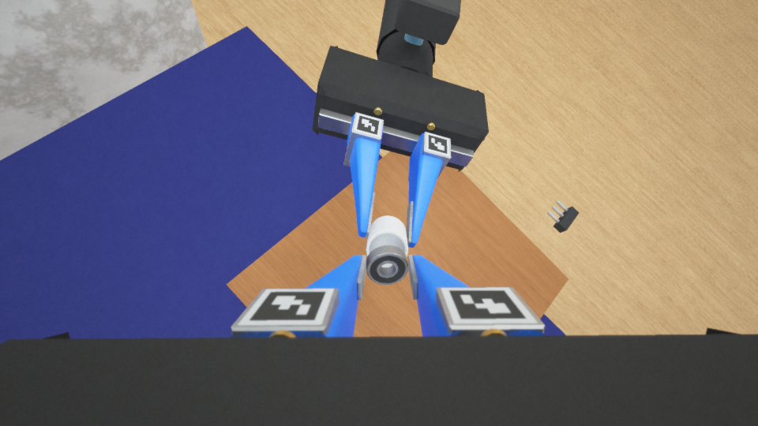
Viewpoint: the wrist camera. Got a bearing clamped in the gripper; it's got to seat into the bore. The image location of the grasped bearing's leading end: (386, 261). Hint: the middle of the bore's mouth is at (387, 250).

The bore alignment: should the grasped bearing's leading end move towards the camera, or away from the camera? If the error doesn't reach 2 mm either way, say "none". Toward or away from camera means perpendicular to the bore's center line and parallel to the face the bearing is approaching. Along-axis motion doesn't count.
Away
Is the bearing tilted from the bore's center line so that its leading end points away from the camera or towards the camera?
Towards
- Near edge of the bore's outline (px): (387, 233)
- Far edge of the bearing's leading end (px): (385, 276)
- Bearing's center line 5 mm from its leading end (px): (387, 269)
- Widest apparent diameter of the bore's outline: 36 px
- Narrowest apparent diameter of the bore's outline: 33 px
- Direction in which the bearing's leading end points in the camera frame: [-0.10, -0.54, 0.84]
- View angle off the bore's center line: 23°
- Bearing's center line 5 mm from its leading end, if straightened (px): (386, 266)
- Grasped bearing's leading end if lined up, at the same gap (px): (386, 272)
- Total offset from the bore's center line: 5 mm
